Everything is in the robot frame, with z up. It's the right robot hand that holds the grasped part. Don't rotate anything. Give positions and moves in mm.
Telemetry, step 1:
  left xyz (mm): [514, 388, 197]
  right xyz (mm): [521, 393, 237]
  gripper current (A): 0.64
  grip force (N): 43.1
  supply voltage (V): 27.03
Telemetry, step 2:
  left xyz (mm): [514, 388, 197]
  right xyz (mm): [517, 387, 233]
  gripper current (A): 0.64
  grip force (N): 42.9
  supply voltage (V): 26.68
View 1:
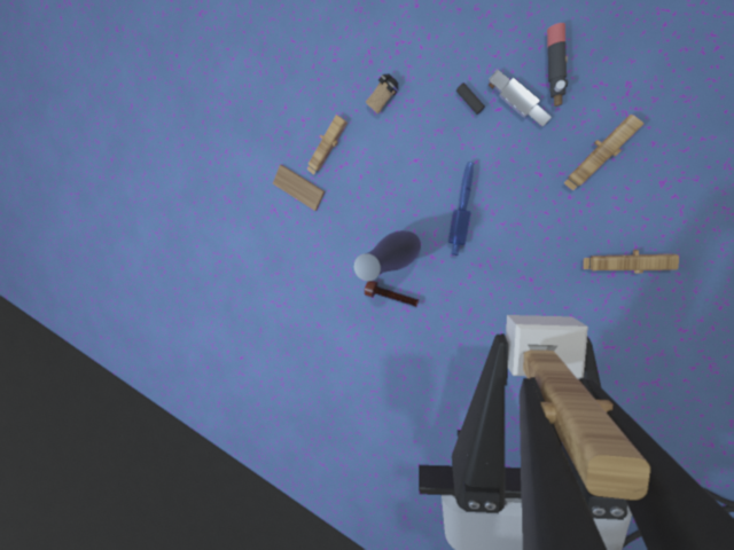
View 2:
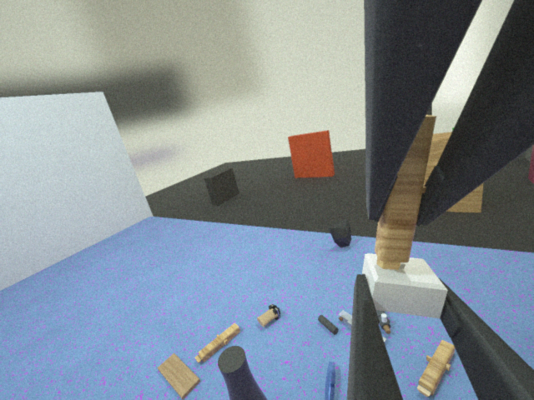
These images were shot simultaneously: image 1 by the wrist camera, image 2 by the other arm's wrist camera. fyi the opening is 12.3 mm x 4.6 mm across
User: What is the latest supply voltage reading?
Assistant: 26.68 V
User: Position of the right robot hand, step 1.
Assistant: [521, 393, 237]
